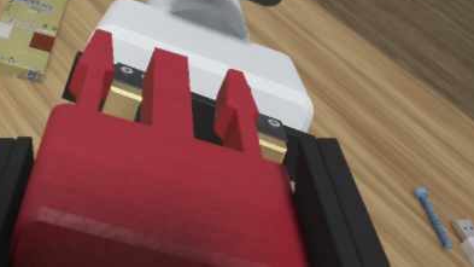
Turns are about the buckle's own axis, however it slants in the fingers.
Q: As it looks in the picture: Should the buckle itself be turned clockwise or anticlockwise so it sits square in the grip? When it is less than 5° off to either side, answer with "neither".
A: Anticlockwise
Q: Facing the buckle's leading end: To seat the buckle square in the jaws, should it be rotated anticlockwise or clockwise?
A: Clockwise
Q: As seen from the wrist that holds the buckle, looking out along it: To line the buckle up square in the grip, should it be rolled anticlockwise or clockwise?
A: Anticlockwise
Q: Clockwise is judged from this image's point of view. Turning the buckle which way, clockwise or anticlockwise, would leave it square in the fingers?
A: Anticlockwise
